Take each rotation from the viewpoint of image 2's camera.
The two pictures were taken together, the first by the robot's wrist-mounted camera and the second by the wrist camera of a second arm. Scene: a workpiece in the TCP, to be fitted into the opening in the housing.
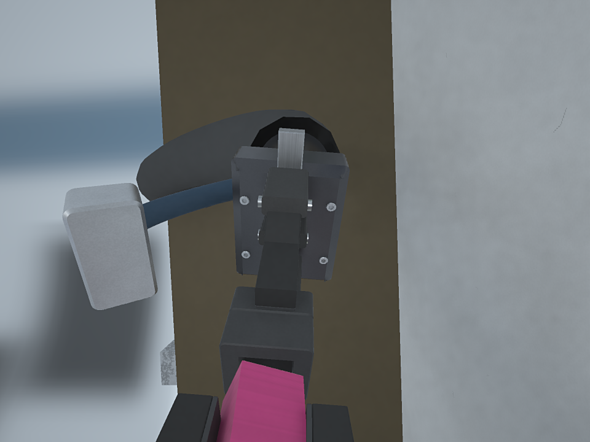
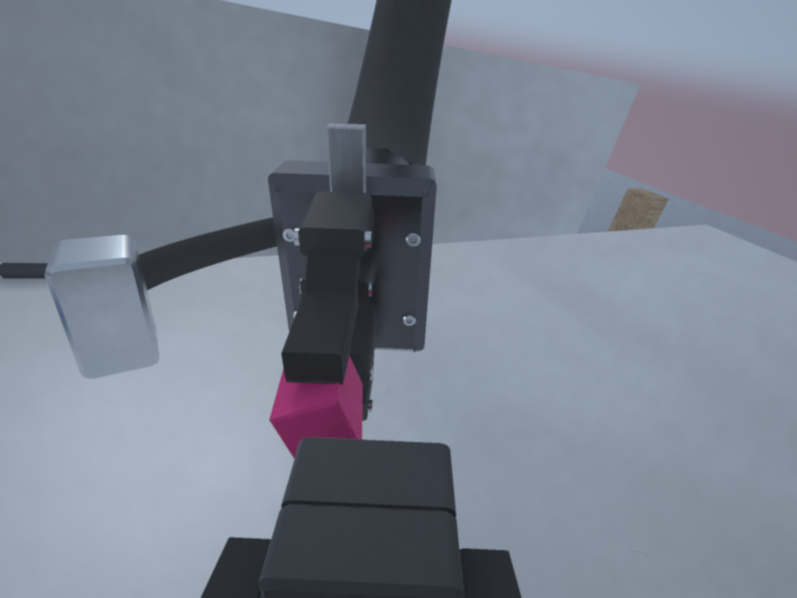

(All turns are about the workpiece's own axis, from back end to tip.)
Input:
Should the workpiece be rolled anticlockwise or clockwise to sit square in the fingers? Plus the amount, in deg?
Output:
clockwise, 19°
